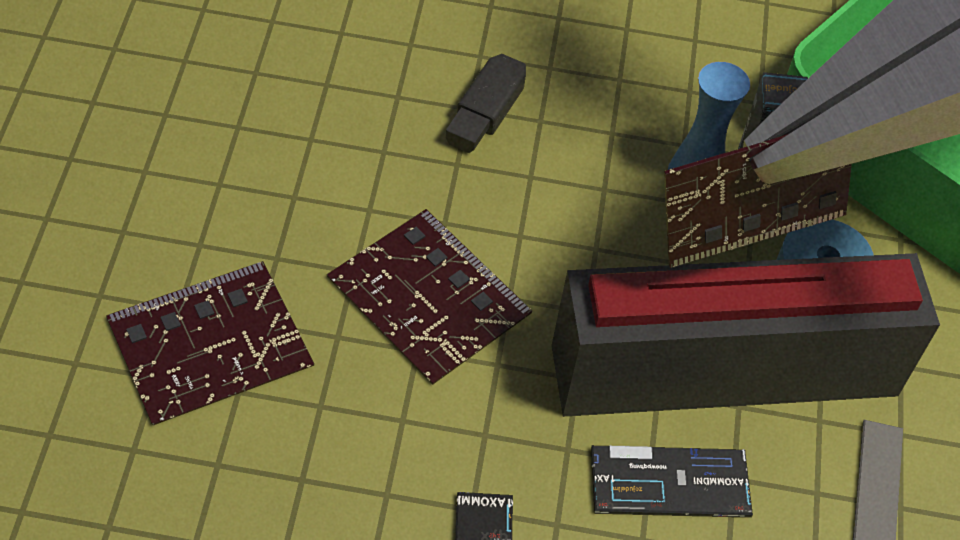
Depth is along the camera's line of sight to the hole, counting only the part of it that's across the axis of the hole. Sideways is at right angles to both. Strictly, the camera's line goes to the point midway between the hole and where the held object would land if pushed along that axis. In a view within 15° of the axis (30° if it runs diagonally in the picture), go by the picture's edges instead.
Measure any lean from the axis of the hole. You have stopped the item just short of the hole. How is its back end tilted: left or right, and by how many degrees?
Left, 11°

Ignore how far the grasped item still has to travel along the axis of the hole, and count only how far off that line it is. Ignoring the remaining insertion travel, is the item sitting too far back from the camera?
Yes.

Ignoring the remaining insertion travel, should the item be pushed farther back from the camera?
No.

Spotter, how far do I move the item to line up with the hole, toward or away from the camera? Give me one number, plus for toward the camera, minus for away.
+1.5 mm

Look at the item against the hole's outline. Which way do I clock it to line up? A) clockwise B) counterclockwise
A

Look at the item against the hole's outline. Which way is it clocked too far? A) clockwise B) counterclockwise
B

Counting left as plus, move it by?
1.6 mm
